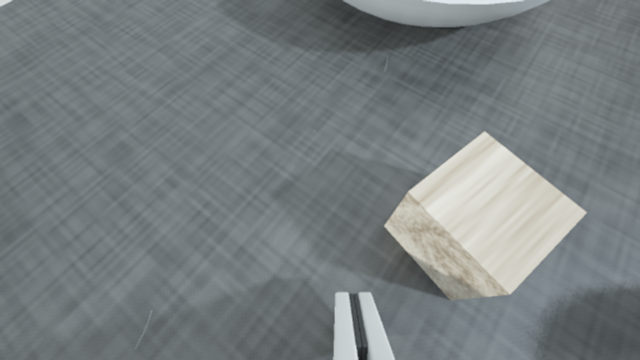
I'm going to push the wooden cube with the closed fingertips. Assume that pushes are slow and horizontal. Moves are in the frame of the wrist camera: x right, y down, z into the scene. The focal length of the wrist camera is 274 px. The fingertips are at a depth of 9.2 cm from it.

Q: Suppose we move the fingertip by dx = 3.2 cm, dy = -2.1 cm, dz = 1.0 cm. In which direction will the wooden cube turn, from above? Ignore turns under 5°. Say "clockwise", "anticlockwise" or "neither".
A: neither

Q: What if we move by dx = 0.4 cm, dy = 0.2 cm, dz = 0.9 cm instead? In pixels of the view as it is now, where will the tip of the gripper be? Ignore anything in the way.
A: (359, 313)
